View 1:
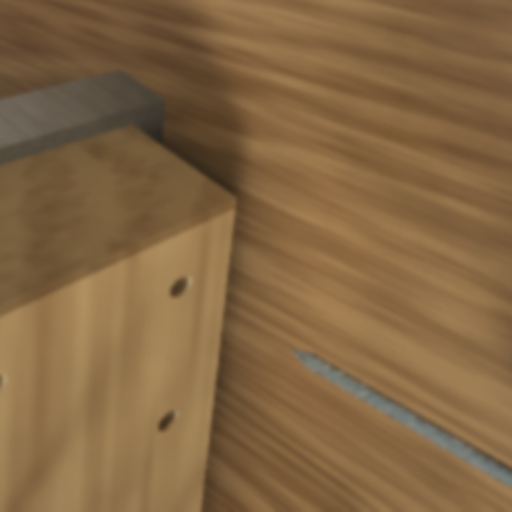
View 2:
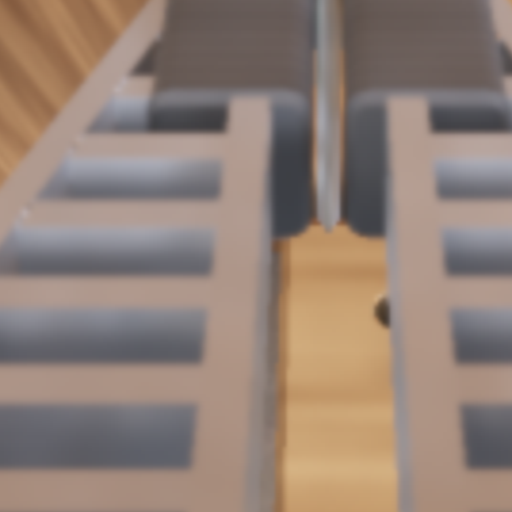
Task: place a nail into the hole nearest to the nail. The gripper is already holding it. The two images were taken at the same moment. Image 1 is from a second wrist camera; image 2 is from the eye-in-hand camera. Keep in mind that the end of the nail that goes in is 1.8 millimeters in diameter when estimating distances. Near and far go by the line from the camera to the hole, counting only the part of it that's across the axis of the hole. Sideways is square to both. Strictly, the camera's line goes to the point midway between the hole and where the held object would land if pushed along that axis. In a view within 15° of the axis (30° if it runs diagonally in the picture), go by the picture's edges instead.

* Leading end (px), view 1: (292, 349)
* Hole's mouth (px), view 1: (180, 287)
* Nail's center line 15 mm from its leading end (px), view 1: (391, 407)
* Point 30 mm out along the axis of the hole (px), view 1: (328, 408)
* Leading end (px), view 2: (328, 231)
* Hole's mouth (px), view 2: (390, 309)
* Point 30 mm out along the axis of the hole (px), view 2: (400, 190)
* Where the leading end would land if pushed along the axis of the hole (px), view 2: (329, 321)
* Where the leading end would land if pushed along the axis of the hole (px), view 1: (176, 257)
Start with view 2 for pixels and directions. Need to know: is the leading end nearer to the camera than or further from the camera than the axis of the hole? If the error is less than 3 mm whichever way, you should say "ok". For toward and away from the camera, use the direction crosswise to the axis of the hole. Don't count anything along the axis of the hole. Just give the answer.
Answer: ok
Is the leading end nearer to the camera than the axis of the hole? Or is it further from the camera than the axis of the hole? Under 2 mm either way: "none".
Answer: none
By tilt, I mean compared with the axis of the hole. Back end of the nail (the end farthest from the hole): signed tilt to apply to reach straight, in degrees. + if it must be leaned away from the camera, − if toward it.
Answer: -8.4°
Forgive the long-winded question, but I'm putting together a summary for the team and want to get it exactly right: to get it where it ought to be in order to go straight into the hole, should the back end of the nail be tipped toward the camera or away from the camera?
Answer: Toward
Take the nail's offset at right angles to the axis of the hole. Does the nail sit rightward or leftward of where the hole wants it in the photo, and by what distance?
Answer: Leftward, 6 mm
